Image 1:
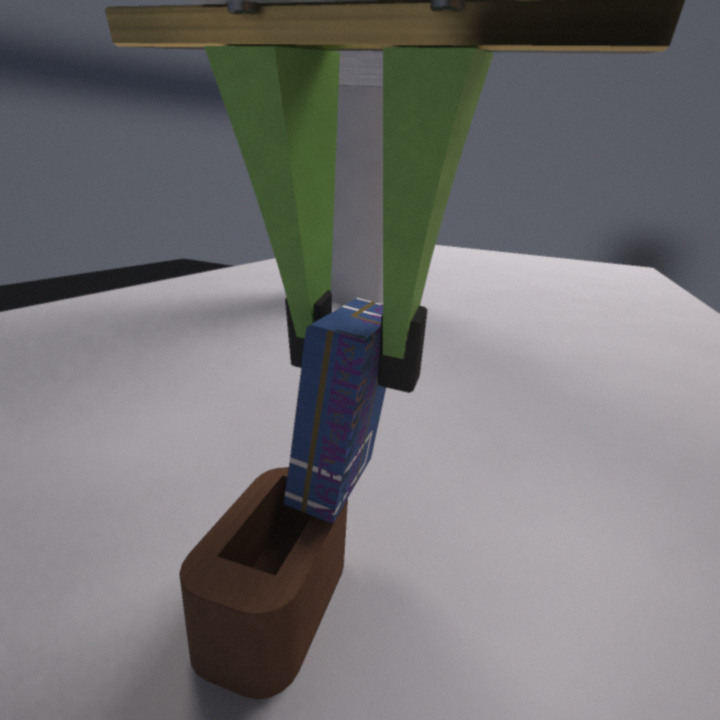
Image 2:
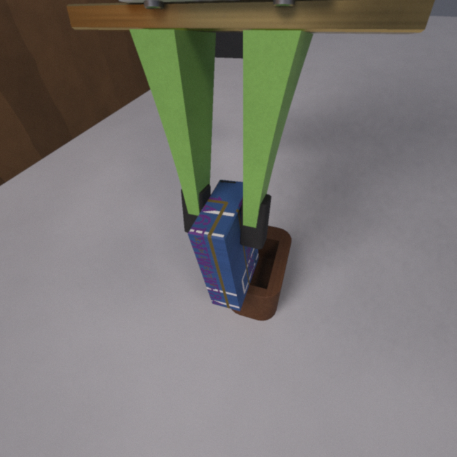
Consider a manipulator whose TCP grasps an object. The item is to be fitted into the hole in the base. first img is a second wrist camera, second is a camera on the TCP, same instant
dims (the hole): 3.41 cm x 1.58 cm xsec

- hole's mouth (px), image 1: (279, 518)
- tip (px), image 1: (331, 480)
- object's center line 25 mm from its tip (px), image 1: (344, 409)
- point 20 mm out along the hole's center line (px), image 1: (278, 455)
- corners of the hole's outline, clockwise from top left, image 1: (282, 475), (329, 487), (275, 575), (216, 556)
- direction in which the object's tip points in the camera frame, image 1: [-0.17, 0.91, 0.39]
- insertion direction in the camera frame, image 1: [-0.06, 0.93, 0.37]
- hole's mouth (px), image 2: (259, 260)
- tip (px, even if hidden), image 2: (236, 280)
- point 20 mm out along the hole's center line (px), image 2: (262, 236)
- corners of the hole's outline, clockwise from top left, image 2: (253, 235), (279, 240), (267, 289), (237, 281)
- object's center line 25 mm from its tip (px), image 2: (230, 250)
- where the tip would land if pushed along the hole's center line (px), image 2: (236, 282)
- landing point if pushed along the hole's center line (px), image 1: (331, 486)
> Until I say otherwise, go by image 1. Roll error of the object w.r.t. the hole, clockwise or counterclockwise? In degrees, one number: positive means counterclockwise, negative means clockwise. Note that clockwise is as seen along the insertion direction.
-2
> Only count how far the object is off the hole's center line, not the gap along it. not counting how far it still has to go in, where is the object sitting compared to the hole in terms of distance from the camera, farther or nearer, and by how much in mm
farther, 13 mm
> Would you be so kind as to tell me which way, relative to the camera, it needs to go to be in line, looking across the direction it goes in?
Toward the camera
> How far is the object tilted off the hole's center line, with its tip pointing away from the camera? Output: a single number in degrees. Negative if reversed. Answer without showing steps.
+2
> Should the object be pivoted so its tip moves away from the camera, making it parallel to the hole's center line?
no
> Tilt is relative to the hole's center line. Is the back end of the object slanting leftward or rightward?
It slants rightward.
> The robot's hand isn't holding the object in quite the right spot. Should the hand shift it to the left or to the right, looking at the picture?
It should shift it to the left.
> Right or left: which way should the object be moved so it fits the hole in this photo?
left
